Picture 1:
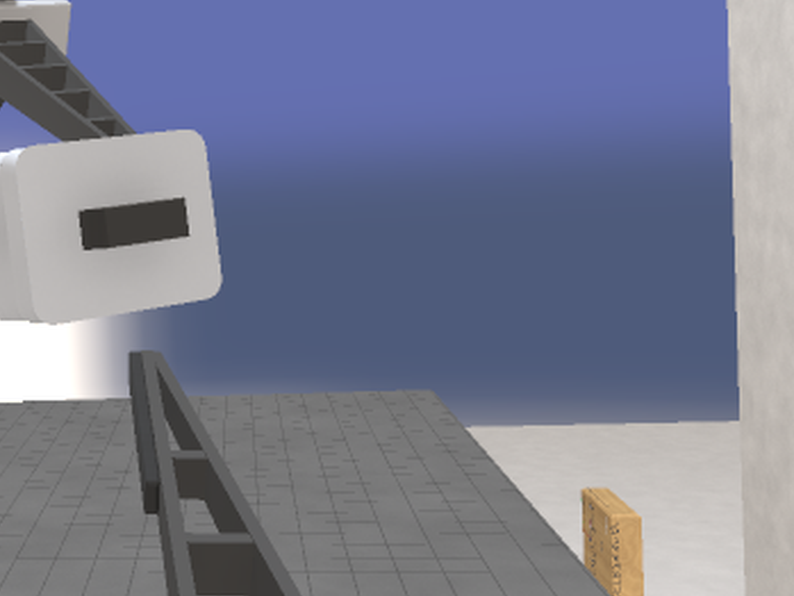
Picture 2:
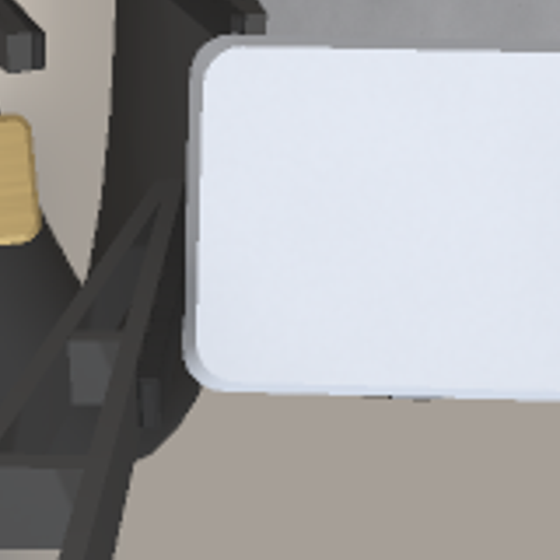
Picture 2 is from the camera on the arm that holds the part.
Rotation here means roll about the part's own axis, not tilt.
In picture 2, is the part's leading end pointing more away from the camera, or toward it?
Away
